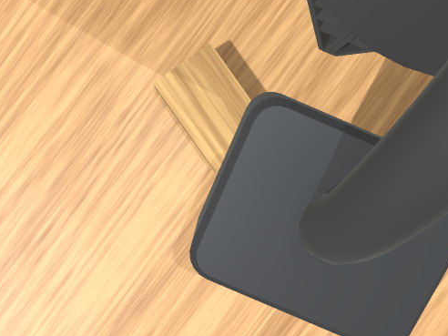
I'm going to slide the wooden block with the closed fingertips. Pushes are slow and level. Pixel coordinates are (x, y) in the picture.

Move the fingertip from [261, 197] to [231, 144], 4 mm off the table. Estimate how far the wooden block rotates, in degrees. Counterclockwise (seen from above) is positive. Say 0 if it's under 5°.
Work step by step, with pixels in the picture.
In the picture, it goes mostly up.
The center of mass is at [212, 109].
The push's line passes through the center of mass.
Pushing up, through the center of mass, slides it with almost no turn.
Answer: 0
